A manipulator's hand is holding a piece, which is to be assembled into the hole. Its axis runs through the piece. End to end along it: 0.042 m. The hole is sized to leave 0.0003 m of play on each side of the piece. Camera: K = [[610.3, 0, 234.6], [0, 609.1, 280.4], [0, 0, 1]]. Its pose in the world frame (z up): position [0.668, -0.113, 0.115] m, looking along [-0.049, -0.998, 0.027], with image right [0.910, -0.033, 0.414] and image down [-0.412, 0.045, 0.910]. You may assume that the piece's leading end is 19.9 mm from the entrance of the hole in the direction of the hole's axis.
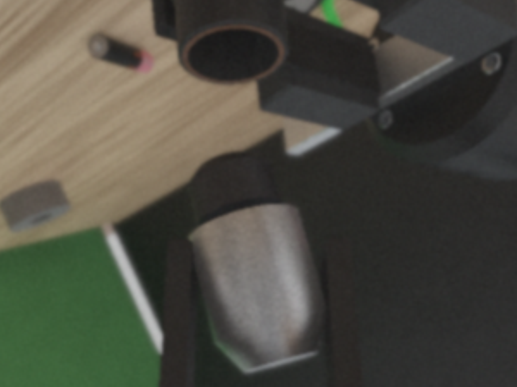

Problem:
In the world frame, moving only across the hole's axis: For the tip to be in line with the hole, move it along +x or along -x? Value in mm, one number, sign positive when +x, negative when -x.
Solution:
+3.5
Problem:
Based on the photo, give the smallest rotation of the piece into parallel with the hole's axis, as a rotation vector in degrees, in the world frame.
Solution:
[-2, -11, 2]
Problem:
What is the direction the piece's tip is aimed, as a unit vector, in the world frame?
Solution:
[0.15, -0.23, -0.96]
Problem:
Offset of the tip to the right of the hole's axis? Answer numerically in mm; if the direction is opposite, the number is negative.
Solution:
-2.8
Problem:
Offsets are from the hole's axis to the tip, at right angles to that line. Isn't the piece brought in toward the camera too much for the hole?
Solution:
No
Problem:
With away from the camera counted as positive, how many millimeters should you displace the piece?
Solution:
-8.2 mm
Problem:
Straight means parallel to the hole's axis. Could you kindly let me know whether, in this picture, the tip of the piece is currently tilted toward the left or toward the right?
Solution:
The tip is tilted toward the left.
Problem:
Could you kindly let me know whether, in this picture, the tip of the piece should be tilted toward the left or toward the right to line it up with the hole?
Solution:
The tip should be tilted toward the right.
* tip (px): (226,164)
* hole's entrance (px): (233,56)
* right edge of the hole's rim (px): (278,53)
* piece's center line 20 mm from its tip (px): (251,254)
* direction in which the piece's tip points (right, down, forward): [-0.26, -0.95, 0.20]
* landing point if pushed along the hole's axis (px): (221,78)
